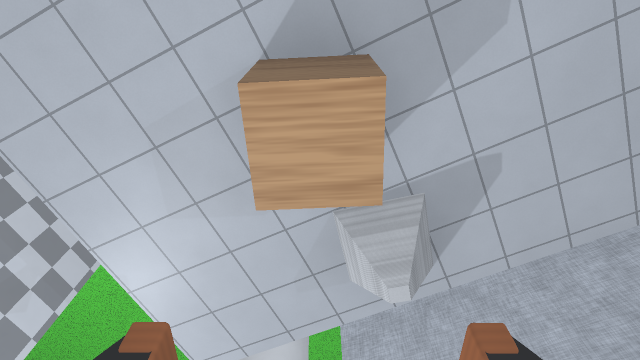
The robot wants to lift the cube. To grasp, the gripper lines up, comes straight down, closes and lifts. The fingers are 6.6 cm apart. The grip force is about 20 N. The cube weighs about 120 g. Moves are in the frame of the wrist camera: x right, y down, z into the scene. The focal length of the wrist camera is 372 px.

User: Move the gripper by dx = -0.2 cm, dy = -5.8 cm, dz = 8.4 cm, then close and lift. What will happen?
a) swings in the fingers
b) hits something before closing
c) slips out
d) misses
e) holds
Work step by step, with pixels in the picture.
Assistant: Open fingertips: (243, 134) and (388, 135)
Their height above the table: 4.3 cm
Way in: clear.
The fingers overlap it by 1.5 cm from their tips.
Width at the pads: 5.8 cm
Once gripped, the pads press on it head-on.
Weight: about 120 g
Center of mass: (316, 127), 0.1 cm horizontally from the middle of where it's gripped
The pads can hold that.
Answer: e
